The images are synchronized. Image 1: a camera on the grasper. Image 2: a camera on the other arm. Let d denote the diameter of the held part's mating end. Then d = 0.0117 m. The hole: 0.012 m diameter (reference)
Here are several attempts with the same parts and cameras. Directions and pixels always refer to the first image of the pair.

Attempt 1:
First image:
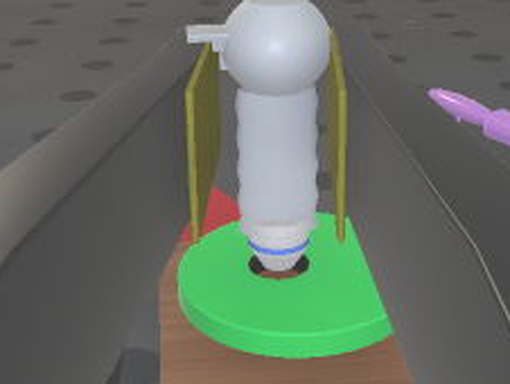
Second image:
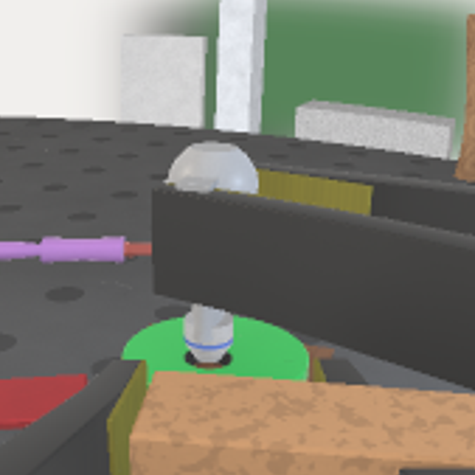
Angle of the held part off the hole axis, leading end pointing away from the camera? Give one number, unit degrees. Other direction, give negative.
0
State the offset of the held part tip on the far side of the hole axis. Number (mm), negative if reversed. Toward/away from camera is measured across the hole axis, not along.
0.0
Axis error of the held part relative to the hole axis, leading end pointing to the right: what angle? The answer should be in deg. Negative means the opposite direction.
0
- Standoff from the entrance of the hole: 0.2 mm

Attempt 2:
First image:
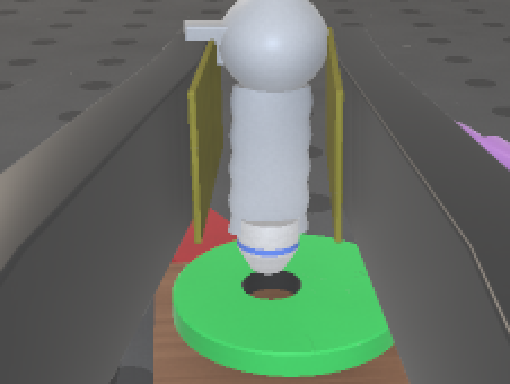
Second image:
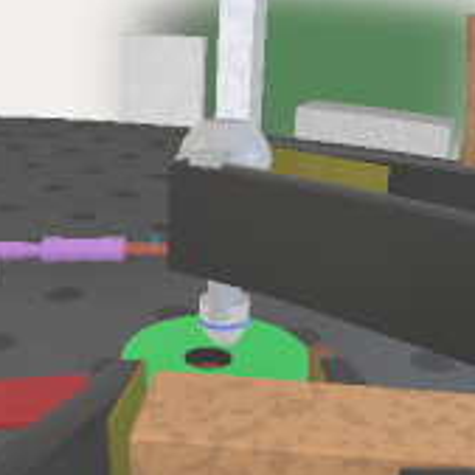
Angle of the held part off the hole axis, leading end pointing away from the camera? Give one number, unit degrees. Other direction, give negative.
-2
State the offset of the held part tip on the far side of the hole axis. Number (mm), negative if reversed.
-4.4
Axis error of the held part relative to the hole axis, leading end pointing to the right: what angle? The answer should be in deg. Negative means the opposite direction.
-1
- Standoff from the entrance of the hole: 6.2 mm
